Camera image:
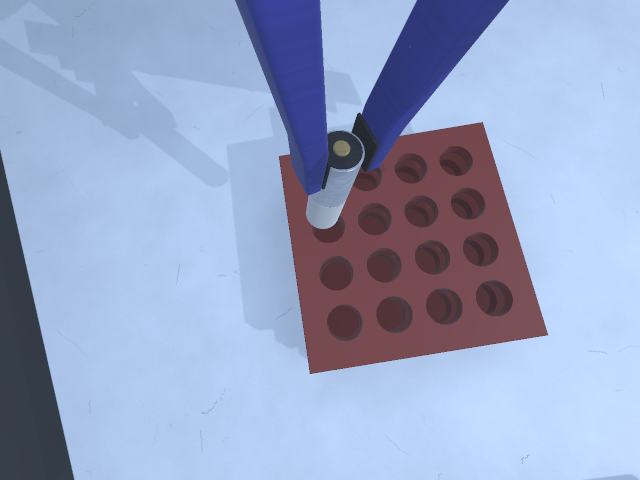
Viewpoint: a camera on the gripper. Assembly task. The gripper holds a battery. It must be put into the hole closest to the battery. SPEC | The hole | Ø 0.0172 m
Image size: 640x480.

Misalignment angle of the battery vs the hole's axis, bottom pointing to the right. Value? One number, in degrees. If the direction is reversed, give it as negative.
-9

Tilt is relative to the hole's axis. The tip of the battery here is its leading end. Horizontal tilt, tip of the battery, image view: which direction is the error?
Left

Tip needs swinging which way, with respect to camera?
Away from the camera.

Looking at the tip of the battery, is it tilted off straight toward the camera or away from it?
Toward

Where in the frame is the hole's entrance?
(328,226)

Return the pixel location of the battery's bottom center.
(322,213)

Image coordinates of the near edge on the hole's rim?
(329,242)

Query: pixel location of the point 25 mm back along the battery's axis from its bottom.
(329,188)

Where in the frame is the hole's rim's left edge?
(311,228)

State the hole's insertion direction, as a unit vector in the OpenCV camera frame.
[0.04, 0.22, 0.97]

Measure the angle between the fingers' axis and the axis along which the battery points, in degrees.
0

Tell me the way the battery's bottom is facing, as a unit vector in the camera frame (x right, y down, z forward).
[-0.10, 0.30, 0.95]

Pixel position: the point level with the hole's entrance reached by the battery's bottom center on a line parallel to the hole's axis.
(323,228)

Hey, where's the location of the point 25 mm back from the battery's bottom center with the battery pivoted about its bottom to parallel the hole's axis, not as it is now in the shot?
(319,193)
